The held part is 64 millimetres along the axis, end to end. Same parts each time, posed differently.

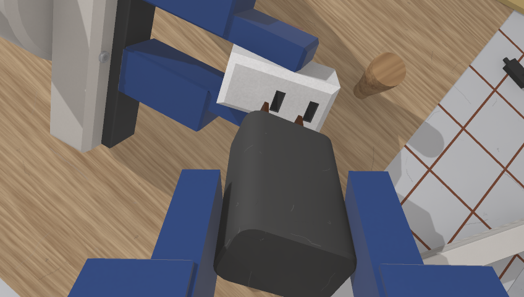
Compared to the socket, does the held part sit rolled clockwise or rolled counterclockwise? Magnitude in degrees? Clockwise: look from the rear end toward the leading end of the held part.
Clockwise, 6 degrees

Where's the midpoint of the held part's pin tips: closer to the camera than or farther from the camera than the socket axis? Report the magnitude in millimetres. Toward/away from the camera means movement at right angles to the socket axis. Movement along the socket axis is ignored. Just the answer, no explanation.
Closer, 0.4 mm

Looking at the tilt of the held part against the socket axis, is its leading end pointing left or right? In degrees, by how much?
Left, 1 degree

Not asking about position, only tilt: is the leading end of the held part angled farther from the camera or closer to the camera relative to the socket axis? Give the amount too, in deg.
Closer, 3 degrees
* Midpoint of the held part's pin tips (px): x=279, y=115
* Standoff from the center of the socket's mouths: 6.8 mm

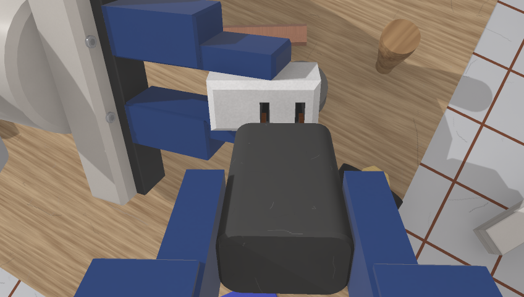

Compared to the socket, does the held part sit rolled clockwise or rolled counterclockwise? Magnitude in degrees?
0 degrees

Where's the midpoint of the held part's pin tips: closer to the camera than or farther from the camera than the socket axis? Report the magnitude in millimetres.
0.0 mm

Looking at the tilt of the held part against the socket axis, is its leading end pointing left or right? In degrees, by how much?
0 degrees

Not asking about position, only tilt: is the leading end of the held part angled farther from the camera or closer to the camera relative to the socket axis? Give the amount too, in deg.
0 degrees
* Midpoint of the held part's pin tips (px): x=282, y=120
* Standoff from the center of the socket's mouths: 5.7 mm

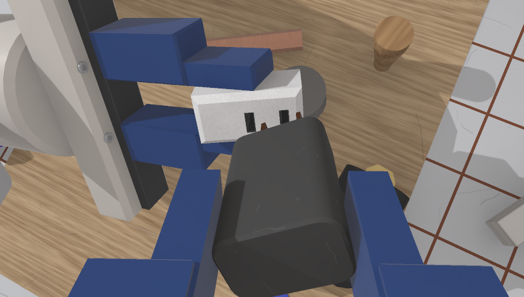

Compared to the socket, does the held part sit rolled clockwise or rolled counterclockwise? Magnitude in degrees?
Counterclockwise, 15 degrees

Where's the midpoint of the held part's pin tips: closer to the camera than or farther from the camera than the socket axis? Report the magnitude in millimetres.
Closer, 2.4 mm

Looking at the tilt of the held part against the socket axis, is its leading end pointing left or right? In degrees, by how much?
0 degrees

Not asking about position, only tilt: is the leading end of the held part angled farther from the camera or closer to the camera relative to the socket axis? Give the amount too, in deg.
Farther, 2 degrees
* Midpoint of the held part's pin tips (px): x=283, y=124
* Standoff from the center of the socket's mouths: 6.4 mm

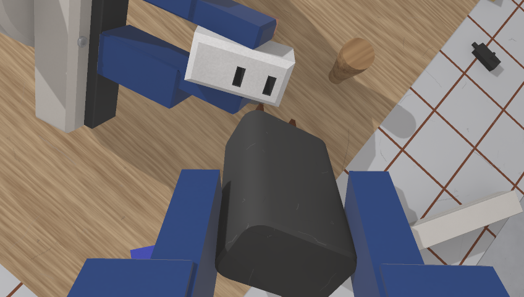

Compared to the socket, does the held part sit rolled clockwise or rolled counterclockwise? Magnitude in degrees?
Clockwise, 12 degrees

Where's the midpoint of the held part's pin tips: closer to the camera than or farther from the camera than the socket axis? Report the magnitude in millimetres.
Farther, 2.2 mm

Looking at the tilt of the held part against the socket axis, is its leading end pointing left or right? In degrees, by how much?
Left, 3 degrees

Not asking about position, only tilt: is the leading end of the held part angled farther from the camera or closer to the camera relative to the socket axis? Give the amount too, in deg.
Closer, 1 degree
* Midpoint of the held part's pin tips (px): x=272, y=118
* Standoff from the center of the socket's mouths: 25.4 mm

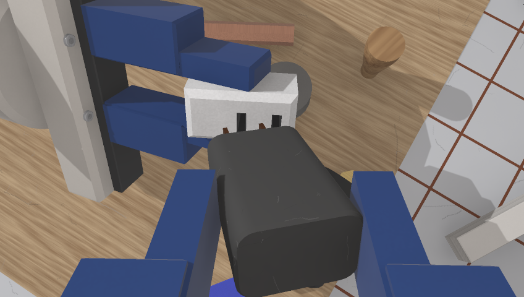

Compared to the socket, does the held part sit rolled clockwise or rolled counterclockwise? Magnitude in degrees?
Counterclockwise, 3 degrees

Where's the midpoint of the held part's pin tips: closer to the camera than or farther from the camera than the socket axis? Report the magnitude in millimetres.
Farther, 0.8 mm

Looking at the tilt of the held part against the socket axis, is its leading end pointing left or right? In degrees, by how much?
Left, 15 degrees

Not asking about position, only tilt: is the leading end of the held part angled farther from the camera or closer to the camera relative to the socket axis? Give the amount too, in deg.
Farther, 10 degrees
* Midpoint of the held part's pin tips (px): x=243, y=133
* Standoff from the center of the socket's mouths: 6.0 mm

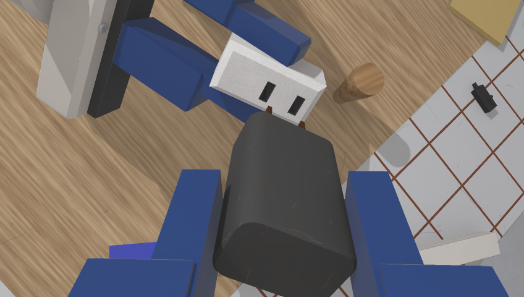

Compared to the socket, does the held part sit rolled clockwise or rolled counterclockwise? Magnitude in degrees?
0 degrees

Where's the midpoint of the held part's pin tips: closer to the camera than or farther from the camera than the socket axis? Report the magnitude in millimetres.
Closer, 0.1 mm

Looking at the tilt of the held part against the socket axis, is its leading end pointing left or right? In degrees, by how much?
0 degrees

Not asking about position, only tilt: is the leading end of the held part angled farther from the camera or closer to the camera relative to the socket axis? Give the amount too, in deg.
0 degrees
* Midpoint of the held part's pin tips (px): x=282, y=120
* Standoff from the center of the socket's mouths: 17.0 mm
